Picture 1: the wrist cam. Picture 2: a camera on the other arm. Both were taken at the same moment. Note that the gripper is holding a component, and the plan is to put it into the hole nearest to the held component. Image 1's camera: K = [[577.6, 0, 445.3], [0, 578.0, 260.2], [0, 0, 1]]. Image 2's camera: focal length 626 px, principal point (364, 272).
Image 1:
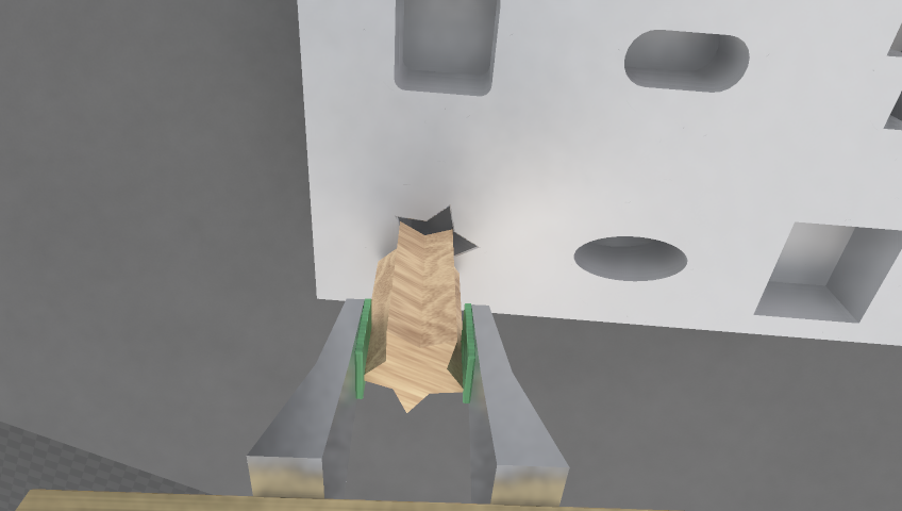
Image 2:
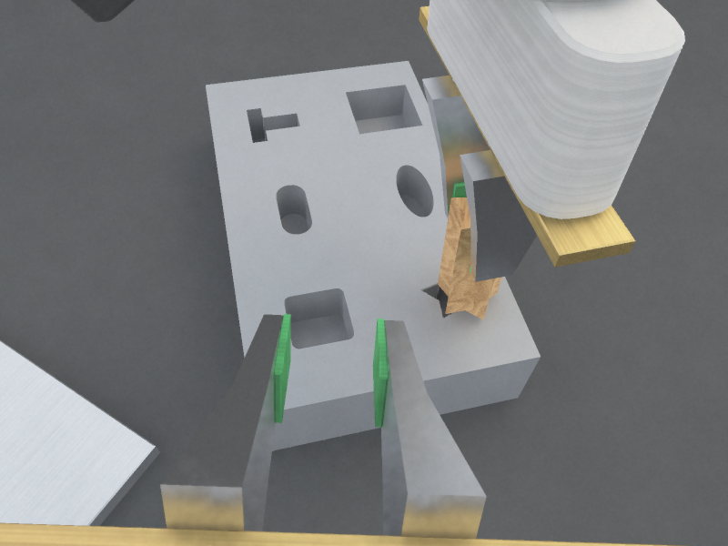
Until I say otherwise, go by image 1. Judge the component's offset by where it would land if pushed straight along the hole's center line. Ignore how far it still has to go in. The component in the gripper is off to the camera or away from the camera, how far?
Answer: Away from the camera, 5 mm.
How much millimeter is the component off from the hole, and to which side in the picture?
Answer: 3 mm to the left
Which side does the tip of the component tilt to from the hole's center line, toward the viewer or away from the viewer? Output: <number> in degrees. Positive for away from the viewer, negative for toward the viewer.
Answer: +1.2
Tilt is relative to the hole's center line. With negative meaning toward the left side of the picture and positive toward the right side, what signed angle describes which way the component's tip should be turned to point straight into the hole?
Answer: +3.0°
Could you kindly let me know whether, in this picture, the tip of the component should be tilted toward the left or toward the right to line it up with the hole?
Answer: The tip should be tilted toward the right.
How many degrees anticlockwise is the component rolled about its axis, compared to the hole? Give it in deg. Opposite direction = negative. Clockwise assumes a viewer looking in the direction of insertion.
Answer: -24.2
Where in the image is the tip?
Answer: (420, 256)
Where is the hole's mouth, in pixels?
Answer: (432, 243)
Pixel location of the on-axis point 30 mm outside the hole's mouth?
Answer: (426, 296)
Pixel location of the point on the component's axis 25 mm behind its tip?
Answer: (418, 299)
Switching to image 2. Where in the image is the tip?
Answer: (466, 296)
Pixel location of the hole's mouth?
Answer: (453, 292)
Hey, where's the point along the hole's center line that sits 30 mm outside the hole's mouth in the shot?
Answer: (464, 253)
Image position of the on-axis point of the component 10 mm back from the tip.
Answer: (469, 283)
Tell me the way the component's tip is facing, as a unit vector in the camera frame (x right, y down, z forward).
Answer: [0.00, 0.62, 0.78]
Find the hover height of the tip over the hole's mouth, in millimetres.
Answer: 1
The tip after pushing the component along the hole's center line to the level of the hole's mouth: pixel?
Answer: (466, 297)
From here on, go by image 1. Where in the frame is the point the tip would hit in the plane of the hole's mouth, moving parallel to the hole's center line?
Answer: (421, 254)
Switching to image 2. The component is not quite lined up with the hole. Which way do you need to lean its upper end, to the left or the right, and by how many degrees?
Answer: To the right, 2.5°
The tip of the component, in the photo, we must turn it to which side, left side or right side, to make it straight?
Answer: left
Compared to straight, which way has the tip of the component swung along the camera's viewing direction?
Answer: Toward the camera
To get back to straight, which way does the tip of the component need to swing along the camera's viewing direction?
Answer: Away from the camera
